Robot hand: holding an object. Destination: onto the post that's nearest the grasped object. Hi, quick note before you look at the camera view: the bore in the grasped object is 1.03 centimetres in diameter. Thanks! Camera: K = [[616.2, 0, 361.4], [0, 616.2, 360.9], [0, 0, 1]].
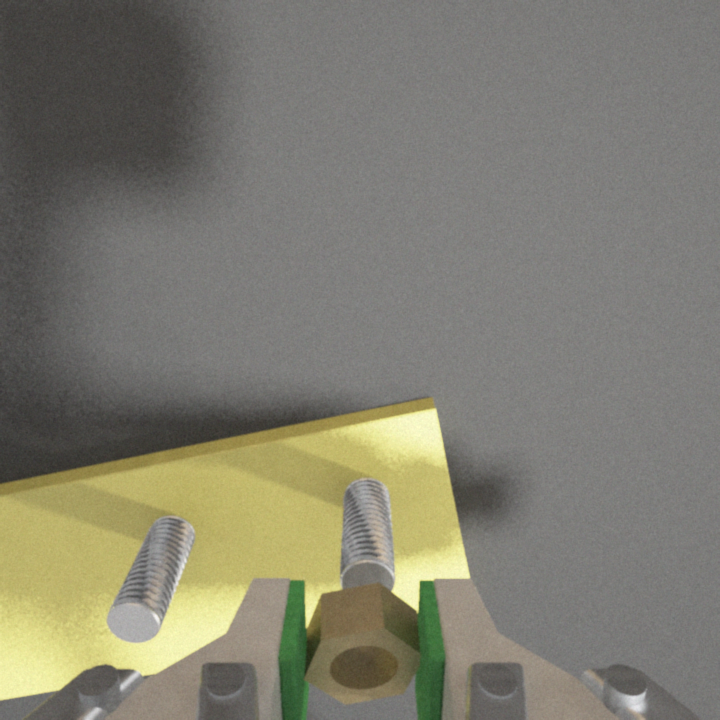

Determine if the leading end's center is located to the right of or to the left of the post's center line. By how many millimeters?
Left, 1.2 mm

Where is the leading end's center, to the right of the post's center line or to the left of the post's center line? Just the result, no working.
Left

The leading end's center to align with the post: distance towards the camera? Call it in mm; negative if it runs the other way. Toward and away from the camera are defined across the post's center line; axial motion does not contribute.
-0.3

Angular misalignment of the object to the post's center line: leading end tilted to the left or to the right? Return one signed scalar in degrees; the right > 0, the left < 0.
-3

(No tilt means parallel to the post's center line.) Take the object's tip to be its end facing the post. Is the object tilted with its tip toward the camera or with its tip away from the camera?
It's tilted 7° with its tip toward the camera.

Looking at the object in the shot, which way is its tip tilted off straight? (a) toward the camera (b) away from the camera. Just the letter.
a

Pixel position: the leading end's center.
(360, 619)

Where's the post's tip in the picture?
(367, 582)

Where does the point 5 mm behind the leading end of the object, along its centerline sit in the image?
(362, 647)

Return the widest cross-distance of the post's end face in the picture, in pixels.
55 px

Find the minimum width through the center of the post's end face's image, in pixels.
43 px

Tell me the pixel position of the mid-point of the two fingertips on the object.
(361, 635)

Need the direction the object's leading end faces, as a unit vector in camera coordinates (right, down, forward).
[-0.06, -0.49, 0.87]

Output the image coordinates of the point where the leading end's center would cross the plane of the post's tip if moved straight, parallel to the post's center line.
(360, 581)

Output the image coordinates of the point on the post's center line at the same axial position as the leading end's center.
(368, 620)
